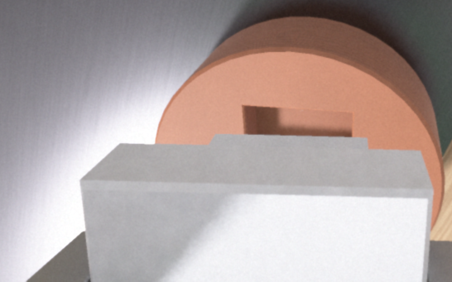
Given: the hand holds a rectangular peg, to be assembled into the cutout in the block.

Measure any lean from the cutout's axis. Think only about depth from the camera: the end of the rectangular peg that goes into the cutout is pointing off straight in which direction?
Away from the camera

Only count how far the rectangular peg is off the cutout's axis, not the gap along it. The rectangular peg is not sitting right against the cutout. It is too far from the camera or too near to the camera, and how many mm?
Too near to the camera, by 17.7 mm.

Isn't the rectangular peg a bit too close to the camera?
Yes

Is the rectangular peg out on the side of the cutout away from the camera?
No

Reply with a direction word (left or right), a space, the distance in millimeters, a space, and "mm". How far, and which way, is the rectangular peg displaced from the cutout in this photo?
right 1.8 mm

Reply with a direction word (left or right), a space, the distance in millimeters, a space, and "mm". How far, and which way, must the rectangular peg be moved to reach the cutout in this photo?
left 1.8 mm

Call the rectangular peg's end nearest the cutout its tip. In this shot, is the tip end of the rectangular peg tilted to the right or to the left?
It's tilted to the left.

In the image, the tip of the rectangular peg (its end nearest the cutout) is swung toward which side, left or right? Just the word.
left

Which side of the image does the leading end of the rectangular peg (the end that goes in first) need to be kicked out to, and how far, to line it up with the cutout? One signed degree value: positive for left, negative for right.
-2°
